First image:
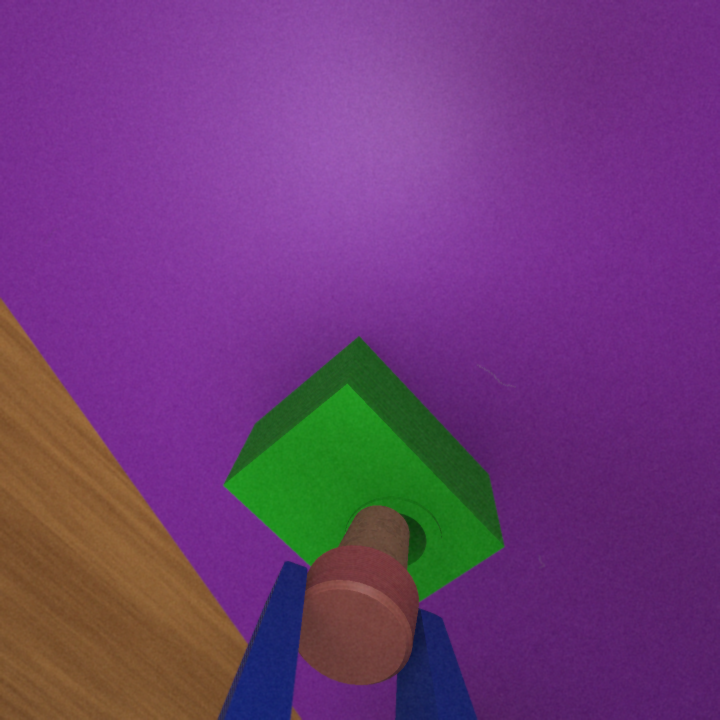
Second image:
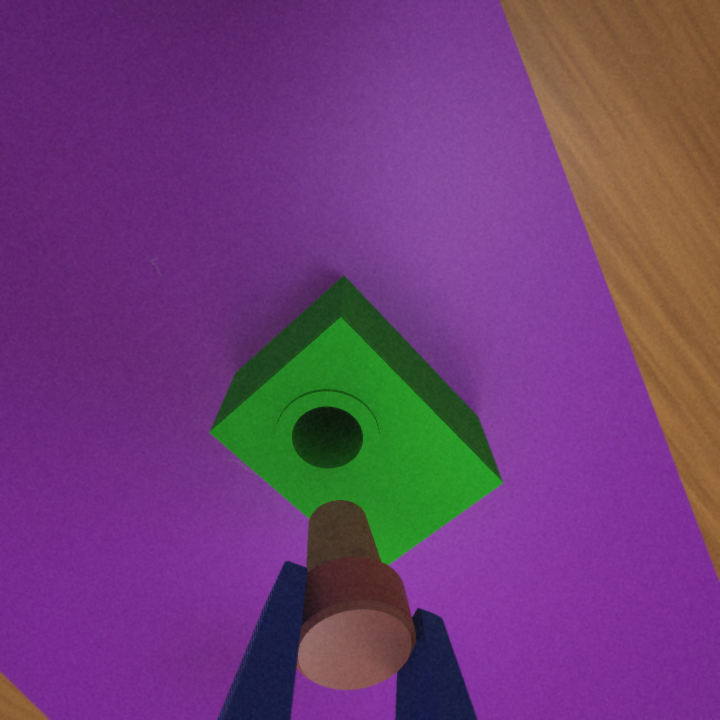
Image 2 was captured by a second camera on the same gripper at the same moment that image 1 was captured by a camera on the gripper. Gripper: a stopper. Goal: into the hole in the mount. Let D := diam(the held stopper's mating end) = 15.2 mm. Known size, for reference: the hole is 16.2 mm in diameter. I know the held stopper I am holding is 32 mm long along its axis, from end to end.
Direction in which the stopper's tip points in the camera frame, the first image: [0.20, -0.30, 0.93]
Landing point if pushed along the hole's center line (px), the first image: (383, 494)
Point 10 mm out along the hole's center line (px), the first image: (391, 568)
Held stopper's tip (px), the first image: (380, 531)
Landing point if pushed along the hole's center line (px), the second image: (339, 485)
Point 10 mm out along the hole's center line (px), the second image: (325, 462)
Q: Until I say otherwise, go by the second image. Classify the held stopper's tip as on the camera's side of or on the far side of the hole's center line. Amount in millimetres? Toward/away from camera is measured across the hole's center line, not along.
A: Far side, 13 mm
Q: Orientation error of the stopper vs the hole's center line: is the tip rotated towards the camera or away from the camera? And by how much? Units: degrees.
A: Towards, 3°
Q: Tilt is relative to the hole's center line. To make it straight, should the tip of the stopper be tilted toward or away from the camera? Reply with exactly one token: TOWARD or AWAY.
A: AWAY
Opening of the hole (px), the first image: (393, 540)
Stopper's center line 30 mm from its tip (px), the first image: (351, 629)
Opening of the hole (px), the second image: (327, 438)
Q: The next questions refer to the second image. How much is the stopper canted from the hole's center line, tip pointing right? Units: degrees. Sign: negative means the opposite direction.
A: -7
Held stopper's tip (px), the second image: (337, 523)
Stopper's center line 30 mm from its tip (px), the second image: (353, 640)
